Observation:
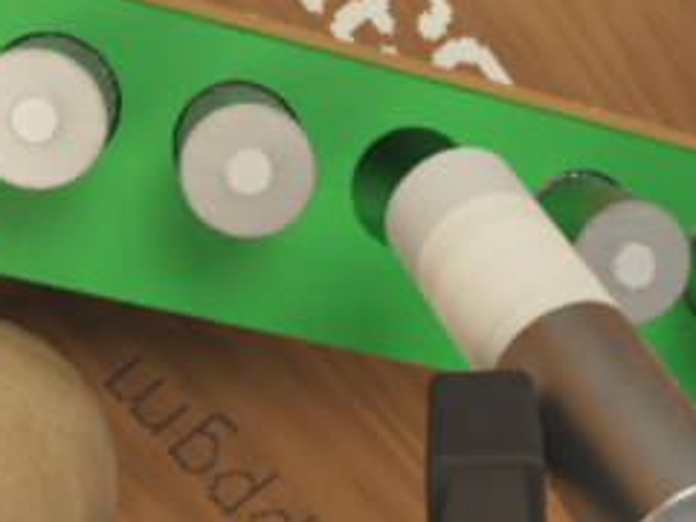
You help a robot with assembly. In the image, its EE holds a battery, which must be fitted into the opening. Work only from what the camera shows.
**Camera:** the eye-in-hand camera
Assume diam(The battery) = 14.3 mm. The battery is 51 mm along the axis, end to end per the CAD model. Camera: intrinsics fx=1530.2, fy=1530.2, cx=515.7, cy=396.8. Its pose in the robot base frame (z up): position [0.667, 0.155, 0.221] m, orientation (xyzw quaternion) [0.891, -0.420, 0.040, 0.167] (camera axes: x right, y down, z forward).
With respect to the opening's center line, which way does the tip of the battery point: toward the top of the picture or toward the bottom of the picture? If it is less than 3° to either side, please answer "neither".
up
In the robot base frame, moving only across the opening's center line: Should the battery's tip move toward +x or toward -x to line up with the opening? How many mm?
1.3 mm -x
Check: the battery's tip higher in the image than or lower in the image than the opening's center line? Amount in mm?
3.0 mm higher
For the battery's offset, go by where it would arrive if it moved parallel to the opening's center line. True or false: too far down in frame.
False
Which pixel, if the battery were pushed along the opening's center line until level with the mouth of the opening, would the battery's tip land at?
[401, 165]
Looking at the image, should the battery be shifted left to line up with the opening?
No
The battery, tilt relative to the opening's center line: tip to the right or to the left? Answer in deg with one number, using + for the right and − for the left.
-14
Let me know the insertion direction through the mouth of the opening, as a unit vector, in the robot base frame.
[0.00, 0.00, -1.00]
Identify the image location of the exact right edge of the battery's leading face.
[513, 195]
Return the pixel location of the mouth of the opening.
[413, 190]
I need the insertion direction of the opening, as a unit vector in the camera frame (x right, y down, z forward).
[-0.21, -0.26, 0.94]
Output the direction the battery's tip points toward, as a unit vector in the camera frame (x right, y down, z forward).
[-0.42, -0.63, 0.65]
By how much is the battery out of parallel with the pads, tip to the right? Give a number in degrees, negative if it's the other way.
-23
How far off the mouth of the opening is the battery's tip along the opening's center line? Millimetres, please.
Hard to tell from nearly end-on: about 24 to 44 mm. A look from the side would help.
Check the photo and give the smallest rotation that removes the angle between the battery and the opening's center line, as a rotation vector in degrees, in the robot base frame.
[-28, 10, 0]
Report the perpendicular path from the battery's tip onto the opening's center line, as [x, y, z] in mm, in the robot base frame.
[-1.3, -3.1, 0.0]
